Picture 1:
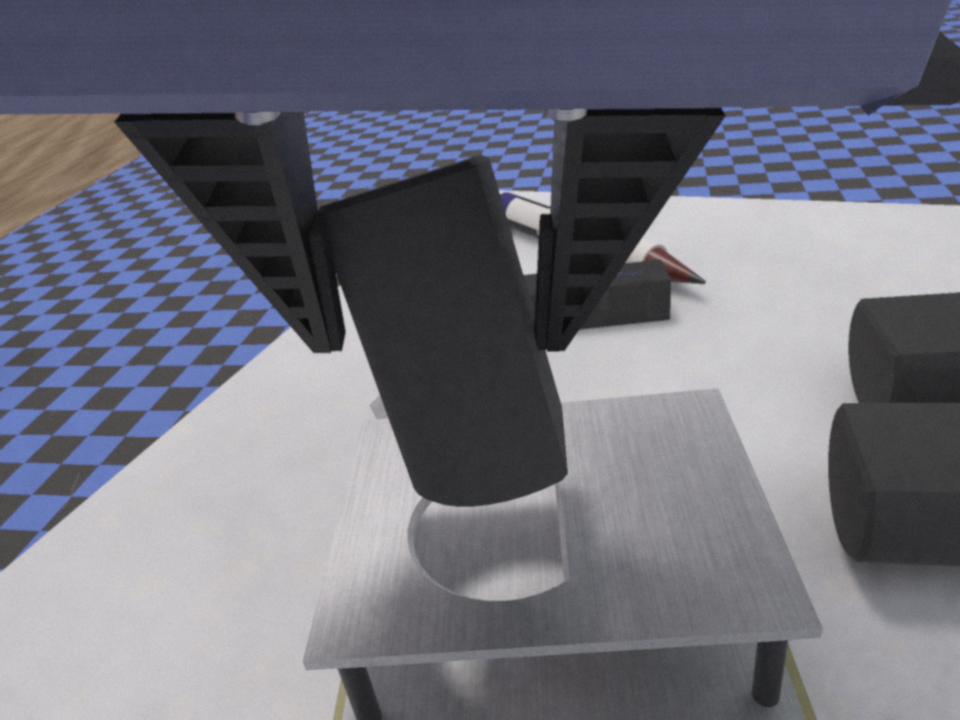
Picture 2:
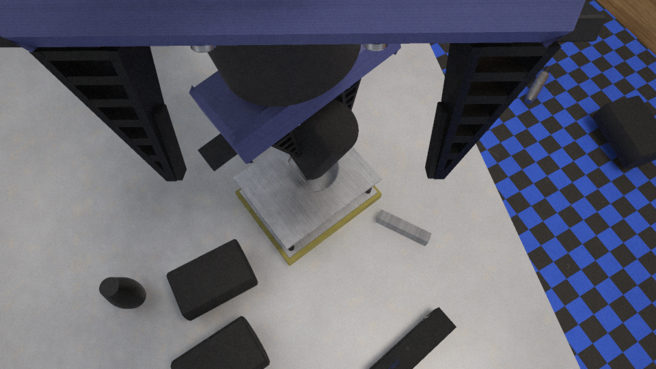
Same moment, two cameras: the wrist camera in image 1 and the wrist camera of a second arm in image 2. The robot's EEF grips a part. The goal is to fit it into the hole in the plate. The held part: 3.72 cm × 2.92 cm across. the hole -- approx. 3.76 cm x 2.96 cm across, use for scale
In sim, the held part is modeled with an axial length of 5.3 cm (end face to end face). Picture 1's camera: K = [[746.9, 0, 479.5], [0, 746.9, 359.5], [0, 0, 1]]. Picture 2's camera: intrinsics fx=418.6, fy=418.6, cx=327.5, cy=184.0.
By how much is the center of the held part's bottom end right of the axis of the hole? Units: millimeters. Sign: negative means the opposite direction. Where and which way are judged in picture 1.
+3.0

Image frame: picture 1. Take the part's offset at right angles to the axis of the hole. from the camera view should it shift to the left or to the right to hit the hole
to the left

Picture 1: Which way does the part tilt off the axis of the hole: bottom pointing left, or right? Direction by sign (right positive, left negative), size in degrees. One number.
+9

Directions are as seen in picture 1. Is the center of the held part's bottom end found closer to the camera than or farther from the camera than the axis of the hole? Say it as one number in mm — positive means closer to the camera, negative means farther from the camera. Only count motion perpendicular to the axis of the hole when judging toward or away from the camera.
+3.4

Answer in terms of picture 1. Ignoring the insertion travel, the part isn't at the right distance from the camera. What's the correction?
Move it farther from the camera.

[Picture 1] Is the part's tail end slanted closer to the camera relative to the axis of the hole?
no

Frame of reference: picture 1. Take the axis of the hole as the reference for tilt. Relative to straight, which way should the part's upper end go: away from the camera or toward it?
Its upper end should go toward the camera.
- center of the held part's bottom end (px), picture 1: (510, 456)
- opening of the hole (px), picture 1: (504, 521)
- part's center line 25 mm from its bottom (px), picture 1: (470, 330)
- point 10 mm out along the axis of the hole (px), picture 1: (498, 484)
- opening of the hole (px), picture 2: (312, 167)
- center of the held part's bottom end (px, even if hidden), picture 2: (306, 155)
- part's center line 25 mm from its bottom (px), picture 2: (316, 142)
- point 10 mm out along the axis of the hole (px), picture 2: (312, 161)
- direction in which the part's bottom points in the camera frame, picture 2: [-0.32, 0.28, 0.90]
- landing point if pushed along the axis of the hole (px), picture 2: (306, 167)
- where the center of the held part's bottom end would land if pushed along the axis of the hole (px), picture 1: (520, 531)
